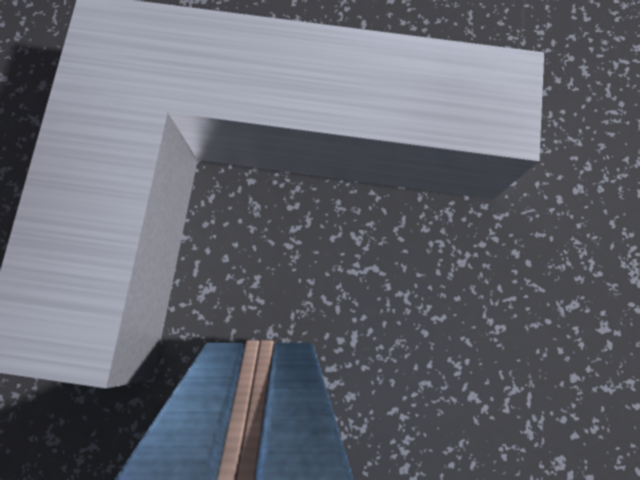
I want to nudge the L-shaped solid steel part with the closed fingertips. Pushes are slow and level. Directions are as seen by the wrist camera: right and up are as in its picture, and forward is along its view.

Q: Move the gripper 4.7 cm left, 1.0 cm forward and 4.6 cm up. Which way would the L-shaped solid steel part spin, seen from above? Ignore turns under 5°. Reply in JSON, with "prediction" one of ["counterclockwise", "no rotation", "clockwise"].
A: {"prediction": "clockwise"}

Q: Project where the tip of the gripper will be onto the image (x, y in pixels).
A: (35, 136)
